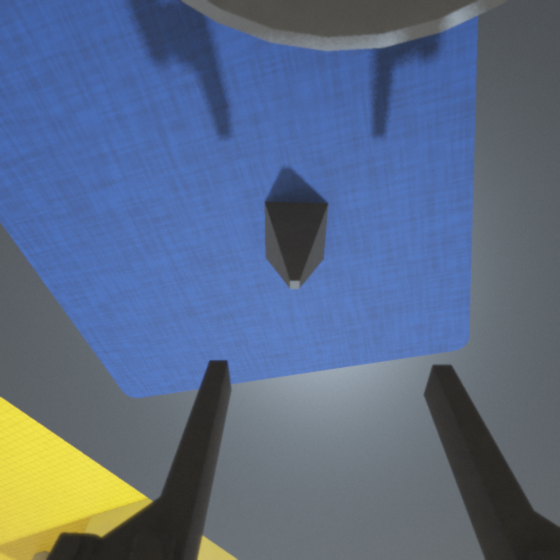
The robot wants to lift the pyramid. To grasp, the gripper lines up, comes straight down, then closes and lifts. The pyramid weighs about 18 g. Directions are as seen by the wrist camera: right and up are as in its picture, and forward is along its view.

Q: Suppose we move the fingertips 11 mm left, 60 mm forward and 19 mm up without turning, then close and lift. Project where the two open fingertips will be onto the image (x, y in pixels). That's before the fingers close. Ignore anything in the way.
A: [223, 301] and [350, 302]

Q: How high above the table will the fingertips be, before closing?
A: 34 mm

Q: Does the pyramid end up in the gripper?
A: No.

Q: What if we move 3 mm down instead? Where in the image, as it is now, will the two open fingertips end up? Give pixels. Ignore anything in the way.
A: [229, 384] and [427, 389]

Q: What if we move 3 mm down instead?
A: [229, 386] and [428, 390]

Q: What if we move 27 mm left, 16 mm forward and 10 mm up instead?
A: [158, 335] and [329, 338]

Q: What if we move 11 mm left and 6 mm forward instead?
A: [198, 370] and [384, 374]

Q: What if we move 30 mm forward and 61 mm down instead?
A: [240, 510] and [394, 516]

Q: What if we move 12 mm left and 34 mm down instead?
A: [191, 484] and [388, 491]

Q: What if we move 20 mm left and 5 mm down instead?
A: [163, 391] and [360, 396]
